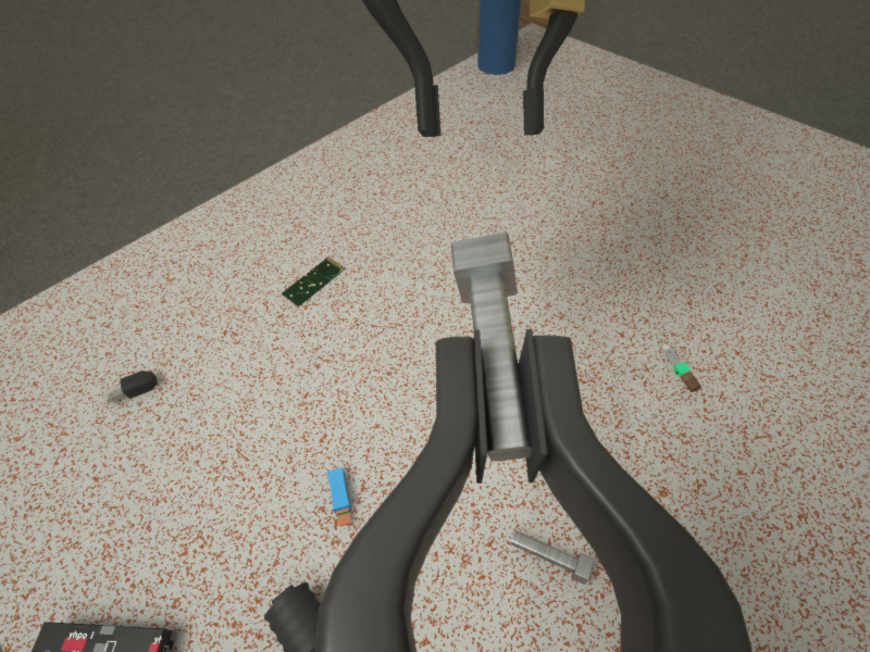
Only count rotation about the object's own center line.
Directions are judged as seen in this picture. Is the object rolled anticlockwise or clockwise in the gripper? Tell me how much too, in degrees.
11 degrees anticlockwise
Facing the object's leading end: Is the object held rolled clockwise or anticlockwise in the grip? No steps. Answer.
clockwise
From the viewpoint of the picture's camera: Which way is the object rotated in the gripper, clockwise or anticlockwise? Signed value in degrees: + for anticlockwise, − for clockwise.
11
